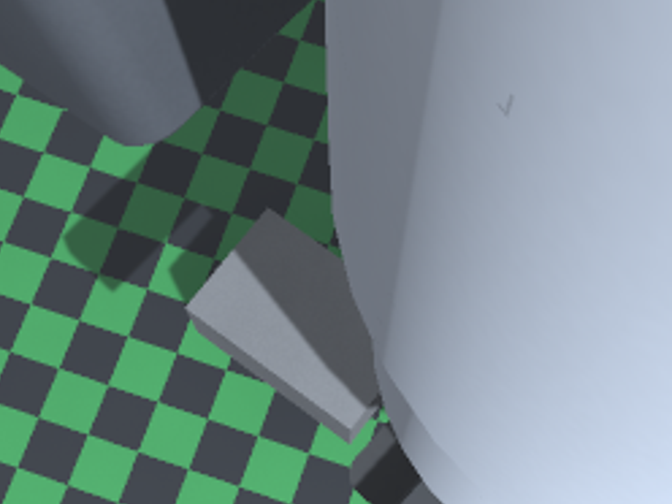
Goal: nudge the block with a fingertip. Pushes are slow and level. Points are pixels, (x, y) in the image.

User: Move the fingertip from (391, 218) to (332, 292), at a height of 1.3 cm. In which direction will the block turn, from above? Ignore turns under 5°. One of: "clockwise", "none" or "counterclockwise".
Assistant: none
